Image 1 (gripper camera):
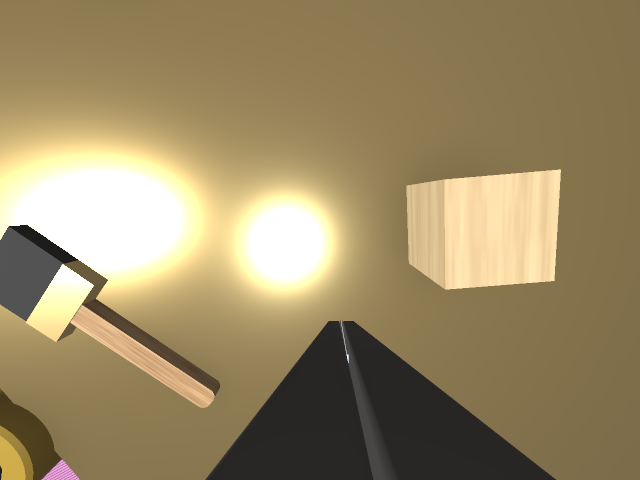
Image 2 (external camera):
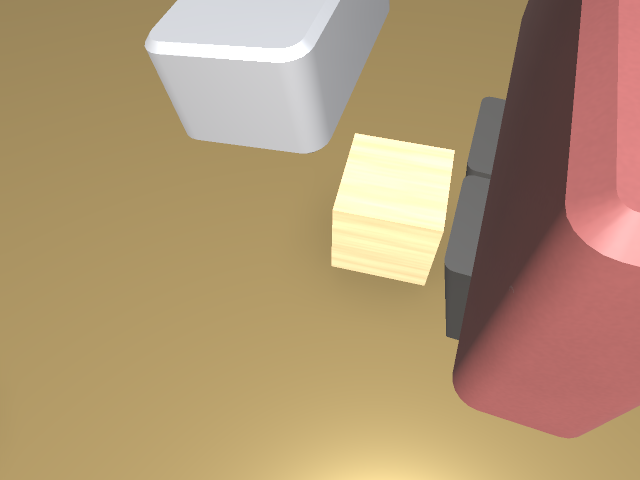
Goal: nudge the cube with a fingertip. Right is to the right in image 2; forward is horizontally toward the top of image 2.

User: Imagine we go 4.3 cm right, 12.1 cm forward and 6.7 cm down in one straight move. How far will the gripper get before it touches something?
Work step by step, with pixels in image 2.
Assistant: Path of the gripper's tip: (456, 326) to (471, 200)
Height above the table: 7.4 cm to 0.7 cm
Nothing is in the way.
Answer: All the way
